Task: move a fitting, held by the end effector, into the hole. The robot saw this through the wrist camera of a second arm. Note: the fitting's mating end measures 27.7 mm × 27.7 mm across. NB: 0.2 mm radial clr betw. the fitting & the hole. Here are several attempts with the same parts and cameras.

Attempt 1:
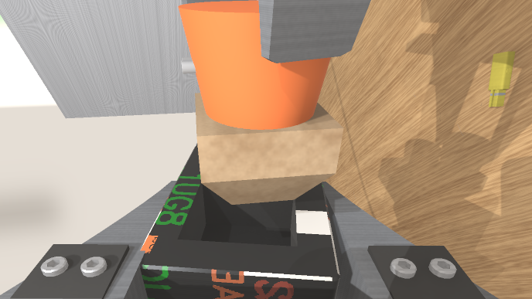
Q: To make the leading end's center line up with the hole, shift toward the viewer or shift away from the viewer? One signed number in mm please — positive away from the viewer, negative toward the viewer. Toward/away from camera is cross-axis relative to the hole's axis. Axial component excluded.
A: 0.5
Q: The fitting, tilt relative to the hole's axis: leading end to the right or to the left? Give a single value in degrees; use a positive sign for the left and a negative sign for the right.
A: 0
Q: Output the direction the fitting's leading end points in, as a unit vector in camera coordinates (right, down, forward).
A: [0.00, 0.82, 0.58]
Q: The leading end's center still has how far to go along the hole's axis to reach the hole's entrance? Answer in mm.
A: 7.3 mm

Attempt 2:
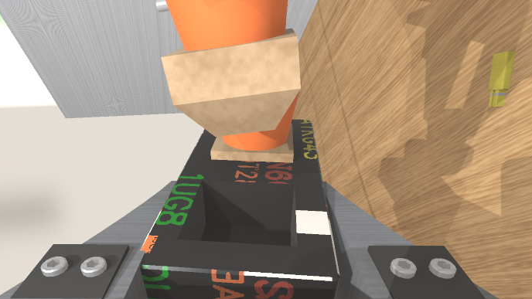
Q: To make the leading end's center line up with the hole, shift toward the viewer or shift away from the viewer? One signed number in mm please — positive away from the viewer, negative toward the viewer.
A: -12.1
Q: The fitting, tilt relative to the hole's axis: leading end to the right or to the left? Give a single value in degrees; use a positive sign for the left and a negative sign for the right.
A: -8
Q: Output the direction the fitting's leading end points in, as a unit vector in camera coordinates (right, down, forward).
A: [0.14, 0.85, 0.51]
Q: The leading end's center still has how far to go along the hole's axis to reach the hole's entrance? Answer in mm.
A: 18.9 mm

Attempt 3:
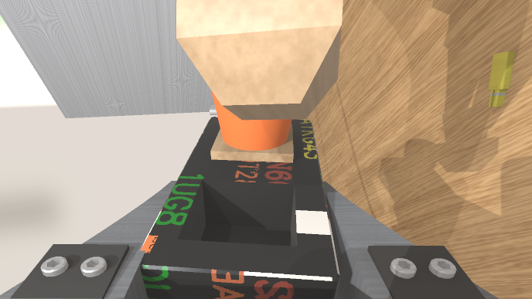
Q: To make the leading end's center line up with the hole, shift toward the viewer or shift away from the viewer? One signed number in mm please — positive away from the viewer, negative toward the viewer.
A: 5.0
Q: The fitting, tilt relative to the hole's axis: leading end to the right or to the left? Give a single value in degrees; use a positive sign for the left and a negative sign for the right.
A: 1
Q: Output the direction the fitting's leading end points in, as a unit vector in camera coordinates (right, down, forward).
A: [-0.03, 1.00, 0.09]
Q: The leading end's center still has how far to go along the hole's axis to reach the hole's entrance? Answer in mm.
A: 27.7 mm

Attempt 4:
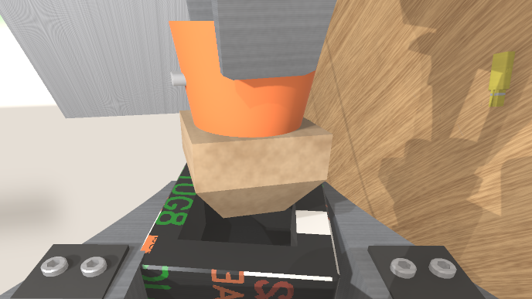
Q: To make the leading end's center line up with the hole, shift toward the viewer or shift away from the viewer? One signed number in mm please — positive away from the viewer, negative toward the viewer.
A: 2.9
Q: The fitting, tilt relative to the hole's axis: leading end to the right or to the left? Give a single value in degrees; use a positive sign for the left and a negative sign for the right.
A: 1
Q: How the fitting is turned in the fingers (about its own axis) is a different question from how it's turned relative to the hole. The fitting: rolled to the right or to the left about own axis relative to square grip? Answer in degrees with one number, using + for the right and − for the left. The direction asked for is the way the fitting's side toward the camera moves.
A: 0
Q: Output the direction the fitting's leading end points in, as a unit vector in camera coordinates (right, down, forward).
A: [-0.01, 0.87, 0.49]
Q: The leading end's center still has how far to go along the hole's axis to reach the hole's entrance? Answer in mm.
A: 4.6 mm

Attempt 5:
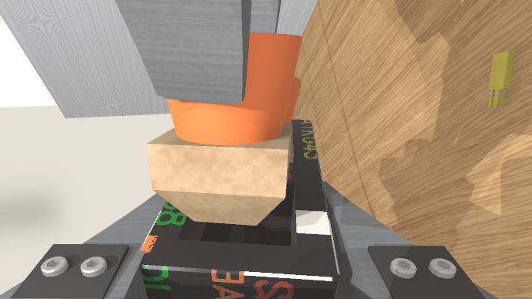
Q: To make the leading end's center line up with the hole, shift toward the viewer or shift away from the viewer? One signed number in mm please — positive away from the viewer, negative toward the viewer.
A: 3.7
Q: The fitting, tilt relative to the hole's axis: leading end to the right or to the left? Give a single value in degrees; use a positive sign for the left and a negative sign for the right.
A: 1
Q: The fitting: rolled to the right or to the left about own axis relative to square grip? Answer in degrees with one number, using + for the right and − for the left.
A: 5
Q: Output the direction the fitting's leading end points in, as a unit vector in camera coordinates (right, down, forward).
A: [-0.01, 0.90, 0.43]
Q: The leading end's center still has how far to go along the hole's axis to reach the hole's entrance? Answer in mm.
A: 2.2 mm

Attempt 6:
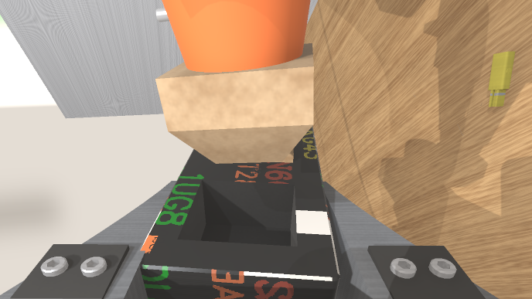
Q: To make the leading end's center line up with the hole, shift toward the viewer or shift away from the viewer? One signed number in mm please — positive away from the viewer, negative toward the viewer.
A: 0.0
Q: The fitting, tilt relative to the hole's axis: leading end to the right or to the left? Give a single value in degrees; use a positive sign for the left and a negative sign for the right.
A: -6
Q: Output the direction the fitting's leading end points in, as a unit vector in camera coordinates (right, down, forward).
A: [0.10, 0.83, 0.54]
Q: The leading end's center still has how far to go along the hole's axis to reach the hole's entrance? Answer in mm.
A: 17.2 mm
